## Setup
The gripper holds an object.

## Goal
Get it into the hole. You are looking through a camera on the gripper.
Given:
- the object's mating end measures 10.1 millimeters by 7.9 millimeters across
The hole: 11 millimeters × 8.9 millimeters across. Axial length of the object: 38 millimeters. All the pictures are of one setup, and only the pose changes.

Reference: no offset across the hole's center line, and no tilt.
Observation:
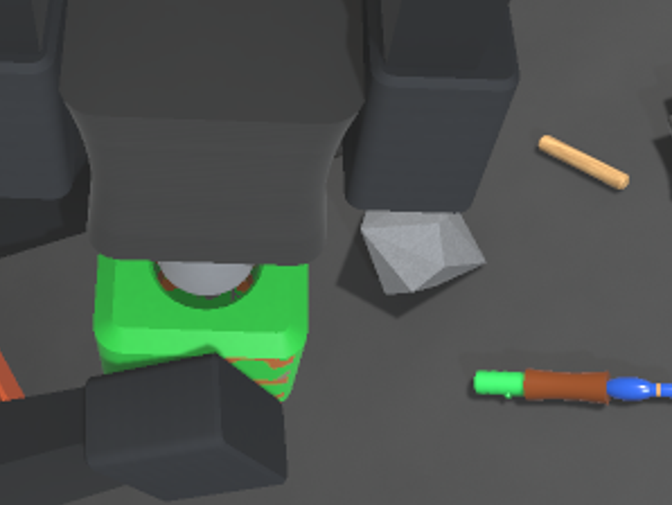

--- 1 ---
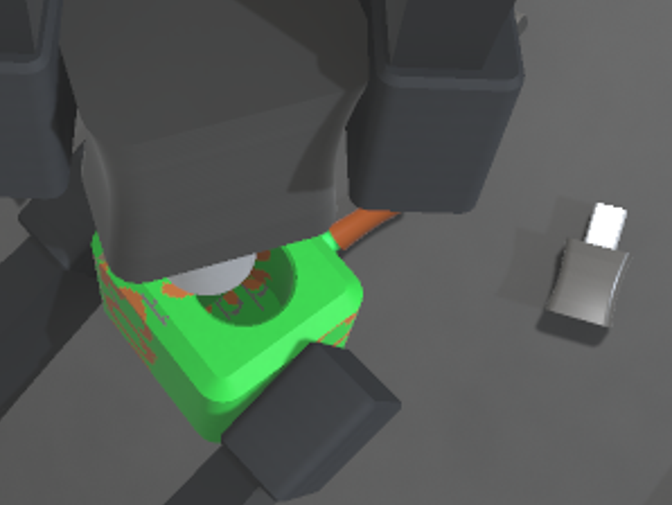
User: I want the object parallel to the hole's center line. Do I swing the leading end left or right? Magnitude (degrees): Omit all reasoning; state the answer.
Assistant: 0°
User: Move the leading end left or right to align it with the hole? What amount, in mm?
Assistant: Right, 4 mm
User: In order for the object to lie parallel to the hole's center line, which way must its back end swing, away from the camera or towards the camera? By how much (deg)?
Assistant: 0°
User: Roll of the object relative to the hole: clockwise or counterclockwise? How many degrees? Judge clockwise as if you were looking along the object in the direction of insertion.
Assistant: Clockwise, 20°
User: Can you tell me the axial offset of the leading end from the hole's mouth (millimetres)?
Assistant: 8 mm

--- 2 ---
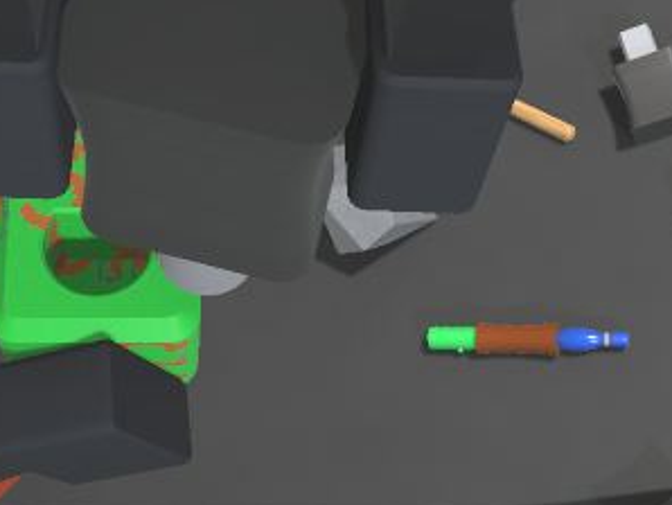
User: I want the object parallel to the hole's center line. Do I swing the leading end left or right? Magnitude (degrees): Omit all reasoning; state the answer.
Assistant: 0°
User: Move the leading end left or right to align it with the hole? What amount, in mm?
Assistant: Left, 11 mm
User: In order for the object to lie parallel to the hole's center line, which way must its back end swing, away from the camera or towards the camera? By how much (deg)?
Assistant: Towards, 2°
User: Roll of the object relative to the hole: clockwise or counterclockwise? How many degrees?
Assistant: Clockwise, 16°
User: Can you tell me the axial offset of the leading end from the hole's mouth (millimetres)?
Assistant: 1 mm
